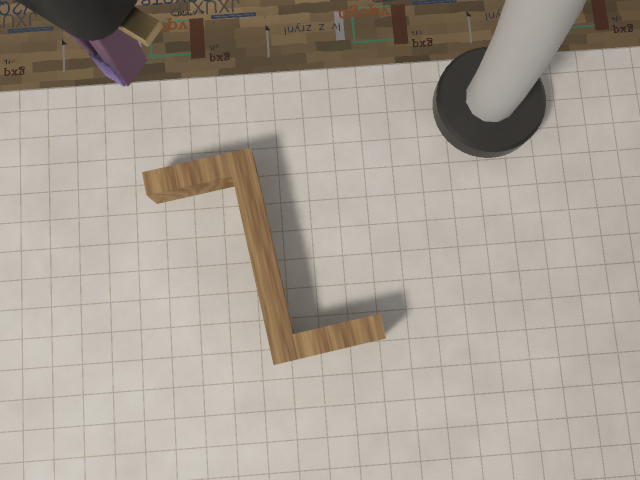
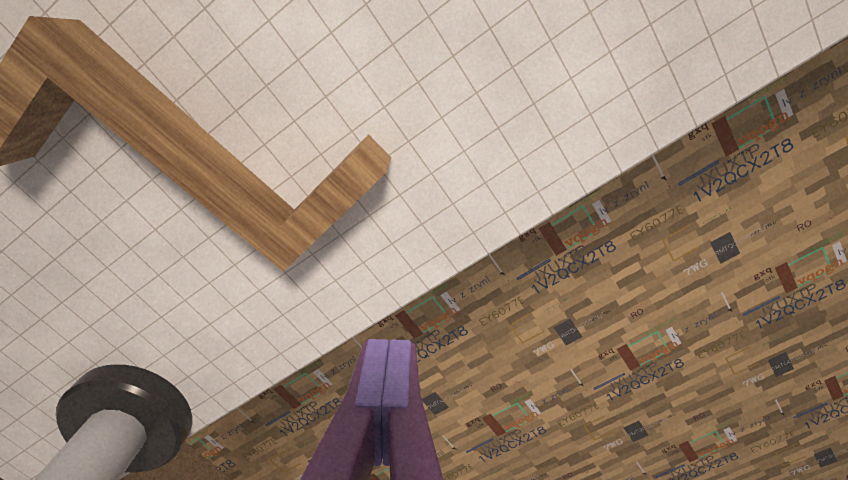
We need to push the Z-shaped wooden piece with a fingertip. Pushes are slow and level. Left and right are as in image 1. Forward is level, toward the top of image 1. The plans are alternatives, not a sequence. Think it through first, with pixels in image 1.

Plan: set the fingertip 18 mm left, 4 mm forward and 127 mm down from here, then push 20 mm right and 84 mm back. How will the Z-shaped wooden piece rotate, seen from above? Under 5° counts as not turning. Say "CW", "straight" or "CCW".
Center of mass: (263, 256)
Path: (149, 124) to (170, 225)
Looking along the push, its line passes 68 mm right of the center of mass.
Pushing on the right turns it counterclockwise.
Answer: CCW

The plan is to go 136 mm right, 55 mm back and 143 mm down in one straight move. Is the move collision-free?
Path of the gripper's tip: (125, 65) to (336, 200)
Height above the table: 136 mm to -7 mm
After 196 mm, a finger hits the table at (314, 202).
Answer: No

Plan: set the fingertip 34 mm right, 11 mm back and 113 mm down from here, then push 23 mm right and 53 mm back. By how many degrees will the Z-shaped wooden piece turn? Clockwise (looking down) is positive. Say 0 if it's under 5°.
Center of mass: (263, 256)
Path: (209, 137) to (237, 202)
Looking along the push, its line passes 2 mm right of the center of mass.
That leaves almost no lever to turn it.
Answer: 0

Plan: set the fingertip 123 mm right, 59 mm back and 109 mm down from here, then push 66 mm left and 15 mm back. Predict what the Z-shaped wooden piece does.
Center of mass: (263, 256)
Path: (321, 195) to (236, 215)
Looking along the push, its line passes 35 mm right of the center of mass.
Pushing on the right turns it counterclockwise.
Answer: It slides, and turns counterclockwise by about 20° (seen from above).

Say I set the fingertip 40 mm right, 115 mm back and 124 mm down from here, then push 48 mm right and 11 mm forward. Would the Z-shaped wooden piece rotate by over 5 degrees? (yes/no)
Center of mass: (263, 256)
Path: (216, 268) to (278, 254)
Looking along the push, its line passes 1 mm right of the center of mass.
That leaves almost no lever to turn it.
Answer: no

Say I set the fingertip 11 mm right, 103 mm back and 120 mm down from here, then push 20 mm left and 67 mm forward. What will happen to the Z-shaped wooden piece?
Center of mass: (263, 256)
Path: (178, 252) to (156, 169)
Looking along the push, its line passes 63 mm left of the center of mass.
Pushing on the left turns it clockwise.
Answer: It slides, and turns clockwise by about 10° (seen from above).

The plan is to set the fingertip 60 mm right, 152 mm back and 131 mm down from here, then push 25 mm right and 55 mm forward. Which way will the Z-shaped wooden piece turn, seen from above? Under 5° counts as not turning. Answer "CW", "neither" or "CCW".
Center of mass: (263, 256)
Path: (241, 315) to (273, 247)
Looking along the push, its line passes 3 mm right of the center of mass.
The fingertip meets that side 52° from head-on, so it slides along it, and the force ends up right of the center of mass.
That turns it counterclockwise.
Answer: CCW
